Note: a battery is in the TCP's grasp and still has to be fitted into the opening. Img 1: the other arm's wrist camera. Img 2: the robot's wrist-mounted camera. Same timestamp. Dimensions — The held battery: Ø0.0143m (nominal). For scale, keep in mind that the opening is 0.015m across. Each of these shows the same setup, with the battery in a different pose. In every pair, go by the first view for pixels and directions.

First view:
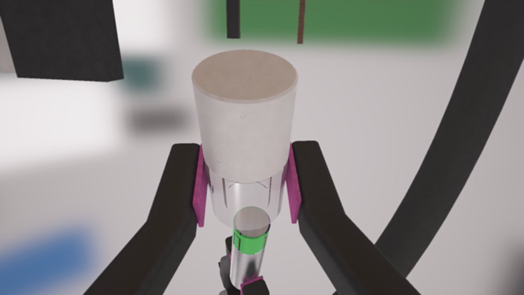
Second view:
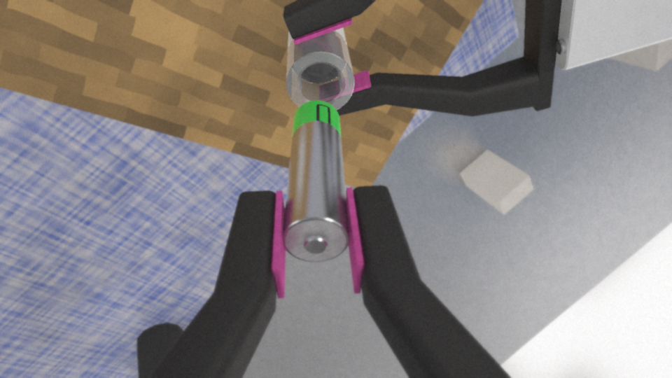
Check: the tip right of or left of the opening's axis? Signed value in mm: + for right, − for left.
1.7
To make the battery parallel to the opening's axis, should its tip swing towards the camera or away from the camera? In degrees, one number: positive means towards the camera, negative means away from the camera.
-1
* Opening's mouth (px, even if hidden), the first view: (247, 199)
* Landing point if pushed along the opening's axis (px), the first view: (252, 193)
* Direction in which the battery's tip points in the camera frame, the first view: [0.10, -0.71, -0.69]

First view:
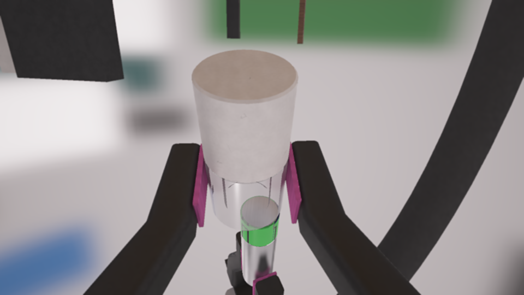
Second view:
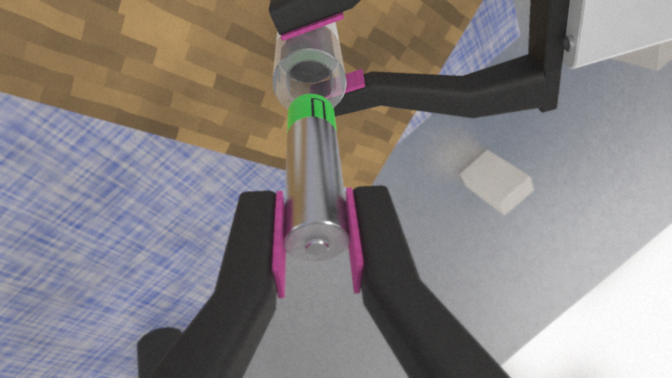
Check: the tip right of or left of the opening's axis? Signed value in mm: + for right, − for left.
4.4
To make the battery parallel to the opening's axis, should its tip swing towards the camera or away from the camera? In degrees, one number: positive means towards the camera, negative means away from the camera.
0
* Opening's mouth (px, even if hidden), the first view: (247, 199)
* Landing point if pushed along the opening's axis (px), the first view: (260, 195)
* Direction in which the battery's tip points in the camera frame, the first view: [0.03, -0.73, -0.69]
